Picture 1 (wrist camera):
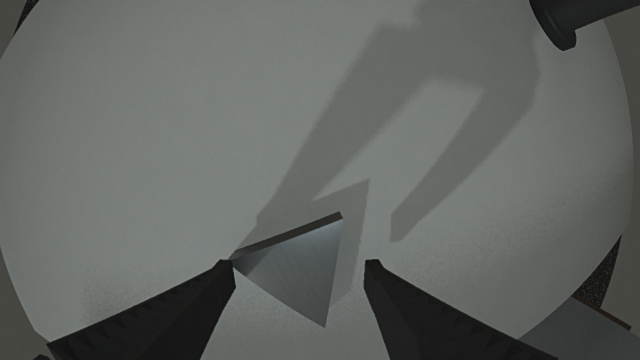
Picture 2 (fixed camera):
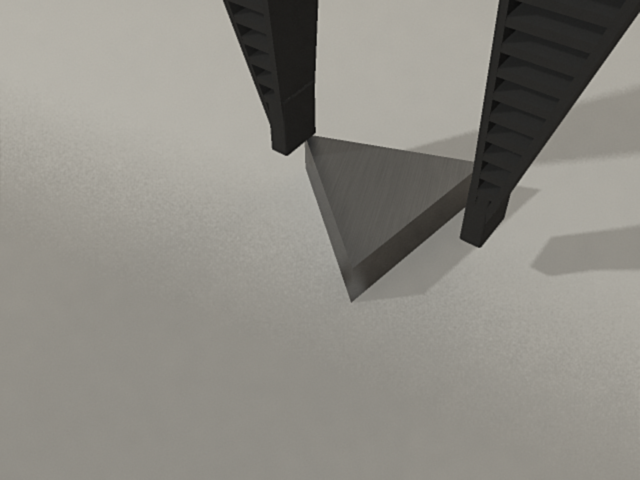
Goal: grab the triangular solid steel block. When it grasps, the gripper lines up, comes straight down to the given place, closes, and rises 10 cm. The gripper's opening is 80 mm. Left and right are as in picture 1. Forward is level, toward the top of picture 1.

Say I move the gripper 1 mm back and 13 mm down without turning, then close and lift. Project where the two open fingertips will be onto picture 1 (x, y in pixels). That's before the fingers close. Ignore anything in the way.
(239, 266) and (359, 266)

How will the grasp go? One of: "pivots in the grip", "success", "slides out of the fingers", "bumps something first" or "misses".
bumps something first

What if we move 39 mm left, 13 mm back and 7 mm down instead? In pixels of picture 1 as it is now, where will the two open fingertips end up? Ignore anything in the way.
(189, 280) and (300, 288)
